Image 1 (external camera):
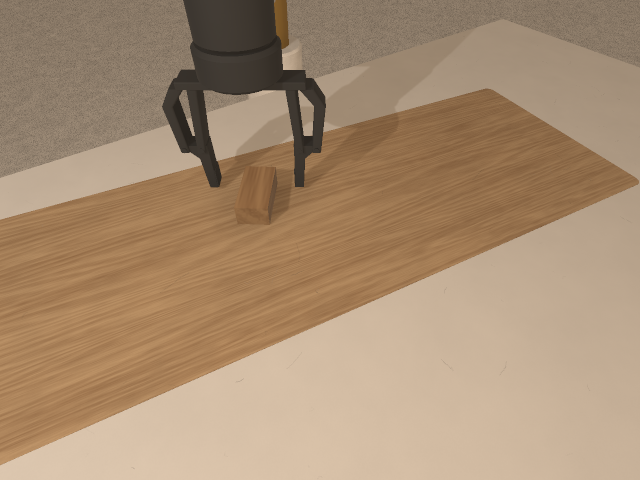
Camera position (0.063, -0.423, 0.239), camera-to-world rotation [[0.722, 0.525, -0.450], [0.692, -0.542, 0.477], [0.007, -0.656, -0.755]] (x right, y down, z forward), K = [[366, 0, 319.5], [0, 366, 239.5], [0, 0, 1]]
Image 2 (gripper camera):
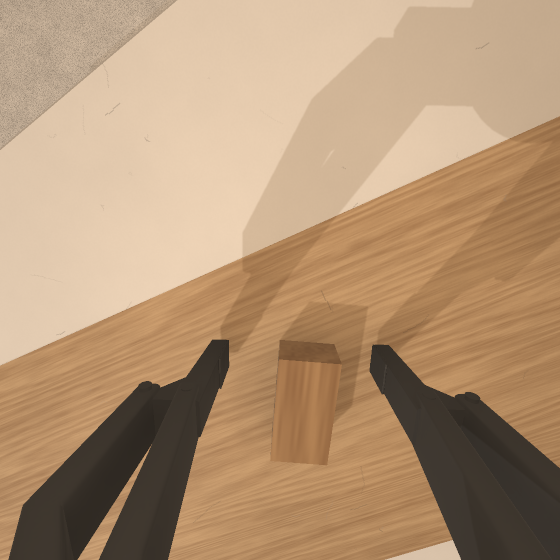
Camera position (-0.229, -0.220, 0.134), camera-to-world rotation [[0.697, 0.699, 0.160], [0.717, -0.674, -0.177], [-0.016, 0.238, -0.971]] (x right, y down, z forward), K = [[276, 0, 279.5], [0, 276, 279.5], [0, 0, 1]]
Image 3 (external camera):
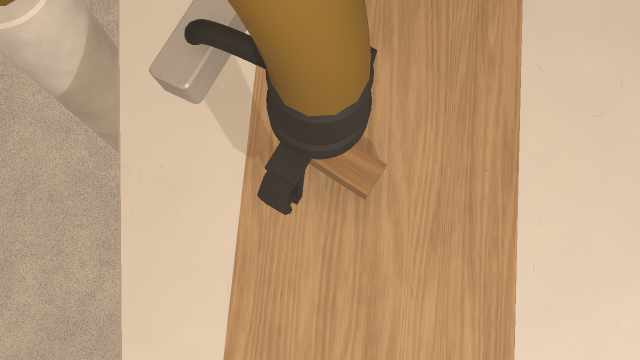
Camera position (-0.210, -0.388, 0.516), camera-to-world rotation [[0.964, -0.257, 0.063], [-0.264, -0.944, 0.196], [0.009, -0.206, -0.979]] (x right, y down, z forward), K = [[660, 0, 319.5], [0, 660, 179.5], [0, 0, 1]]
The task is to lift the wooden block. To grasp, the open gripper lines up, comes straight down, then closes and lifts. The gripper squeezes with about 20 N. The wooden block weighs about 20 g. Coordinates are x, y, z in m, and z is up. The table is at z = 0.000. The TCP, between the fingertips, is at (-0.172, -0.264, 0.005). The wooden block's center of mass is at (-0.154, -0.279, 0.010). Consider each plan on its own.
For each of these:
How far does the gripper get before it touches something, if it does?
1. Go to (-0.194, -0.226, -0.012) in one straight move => About 0.015 m
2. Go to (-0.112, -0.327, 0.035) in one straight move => All the way
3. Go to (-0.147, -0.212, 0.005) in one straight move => About 0.028 m
